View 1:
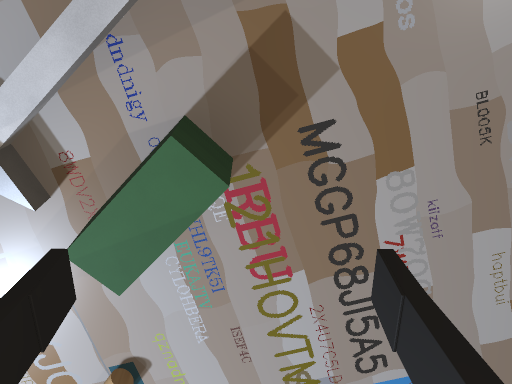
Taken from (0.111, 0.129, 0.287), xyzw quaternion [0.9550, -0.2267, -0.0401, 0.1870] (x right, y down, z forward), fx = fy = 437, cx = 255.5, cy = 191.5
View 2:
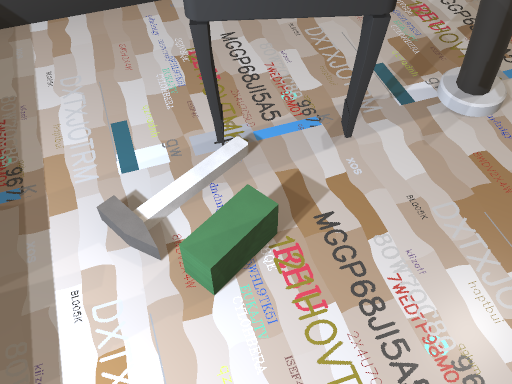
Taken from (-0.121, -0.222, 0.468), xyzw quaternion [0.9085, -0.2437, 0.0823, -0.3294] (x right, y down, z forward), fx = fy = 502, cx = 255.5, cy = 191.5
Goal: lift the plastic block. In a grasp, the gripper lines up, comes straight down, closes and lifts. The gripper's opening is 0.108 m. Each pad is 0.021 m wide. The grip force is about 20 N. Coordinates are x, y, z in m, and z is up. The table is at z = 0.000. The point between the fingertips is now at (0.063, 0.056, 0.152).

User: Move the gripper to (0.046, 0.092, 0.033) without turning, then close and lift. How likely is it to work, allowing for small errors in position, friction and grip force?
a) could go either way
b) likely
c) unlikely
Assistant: c

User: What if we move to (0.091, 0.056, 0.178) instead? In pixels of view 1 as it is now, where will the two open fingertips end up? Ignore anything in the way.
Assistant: (116, 288) and (482, 288)

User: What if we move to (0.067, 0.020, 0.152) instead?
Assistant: (135, 344) and (415, 343)

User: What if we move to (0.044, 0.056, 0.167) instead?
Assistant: (7, 321) and (329, 321)

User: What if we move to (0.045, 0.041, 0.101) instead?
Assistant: (98, 254) and (321, 255)
